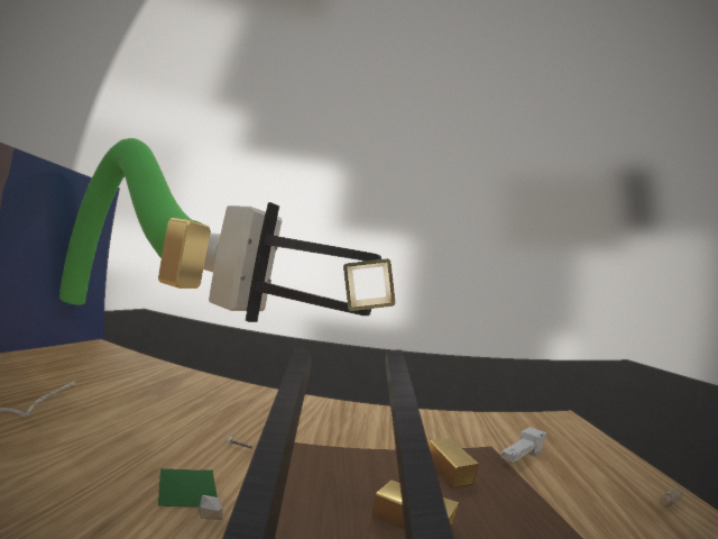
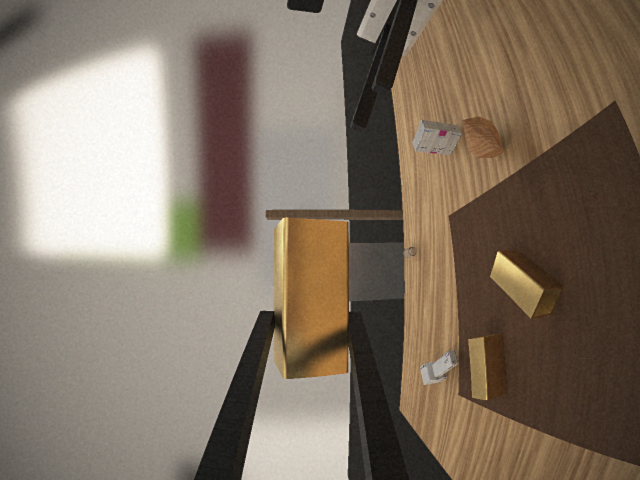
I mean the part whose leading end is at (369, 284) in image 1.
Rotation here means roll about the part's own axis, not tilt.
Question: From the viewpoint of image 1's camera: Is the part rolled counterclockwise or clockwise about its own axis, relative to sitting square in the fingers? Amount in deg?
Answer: 17 deg counterclockwise
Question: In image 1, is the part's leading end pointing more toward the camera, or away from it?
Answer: Toward
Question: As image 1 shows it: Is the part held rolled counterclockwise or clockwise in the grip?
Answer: Counterclockwise
